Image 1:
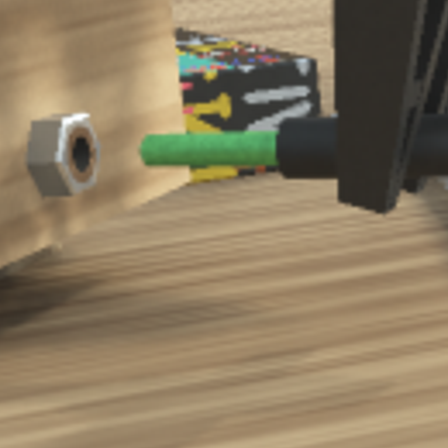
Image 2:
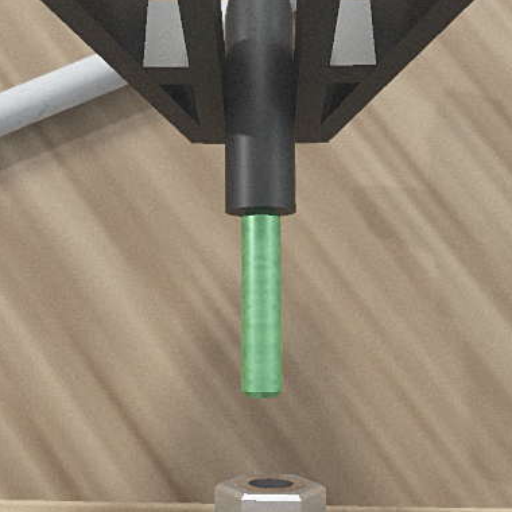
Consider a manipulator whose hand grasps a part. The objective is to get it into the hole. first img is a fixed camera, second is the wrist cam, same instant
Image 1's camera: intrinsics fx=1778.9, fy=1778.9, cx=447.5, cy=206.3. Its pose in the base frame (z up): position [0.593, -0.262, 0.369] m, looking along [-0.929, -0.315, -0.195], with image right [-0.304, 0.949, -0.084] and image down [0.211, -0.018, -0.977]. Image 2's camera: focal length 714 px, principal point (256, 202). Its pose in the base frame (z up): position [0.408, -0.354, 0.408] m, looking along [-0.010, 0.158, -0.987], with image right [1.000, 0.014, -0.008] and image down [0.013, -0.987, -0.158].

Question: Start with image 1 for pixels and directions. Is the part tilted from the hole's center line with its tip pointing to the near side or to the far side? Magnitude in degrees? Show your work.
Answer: If it were straight, the part would be seen about 62° from end-on
It's seen about 63° from end-on
Its tail end leans 63 - 62 = 1° to the far side, so its tip points to the near side
So: 1 deg to the near side
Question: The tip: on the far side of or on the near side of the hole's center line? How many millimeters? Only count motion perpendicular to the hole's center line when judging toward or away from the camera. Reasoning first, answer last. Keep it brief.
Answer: Image 1: tip at (145, 151), hole at (81, 154)
Image 2: tip at (262, 396), hole at (270, 483)
Let g be the gap along the axis, d the offset away from image 1's camera, and s the offset downward in image 1
s ≈ -0.1 mm
In image 1 it looks 7.3 mm out along the axis: 0.87 g + 0.5 d = 7.3
In image 2 it looks -0.9 mm across the axis (right is positive): -0.99 d + 0.15 s = -0.9
Solving: g = 7.9 mm, d = 0.9 mm
So: 0.9 mm to the far side
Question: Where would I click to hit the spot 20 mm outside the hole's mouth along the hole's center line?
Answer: (235, 149)
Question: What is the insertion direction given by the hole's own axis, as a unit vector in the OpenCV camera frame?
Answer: [-0.95, 0.02, 0.32]
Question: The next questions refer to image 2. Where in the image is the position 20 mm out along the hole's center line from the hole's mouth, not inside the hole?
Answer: (272, 271)
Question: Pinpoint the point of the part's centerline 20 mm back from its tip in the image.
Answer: (260, 192)
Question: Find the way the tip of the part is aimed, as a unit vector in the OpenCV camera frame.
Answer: [0.01, 0.98, -0.17]
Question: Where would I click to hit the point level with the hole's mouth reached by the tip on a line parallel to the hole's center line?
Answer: (261, 483)
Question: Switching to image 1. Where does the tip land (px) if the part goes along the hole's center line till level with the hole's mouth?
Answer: (85, 152)
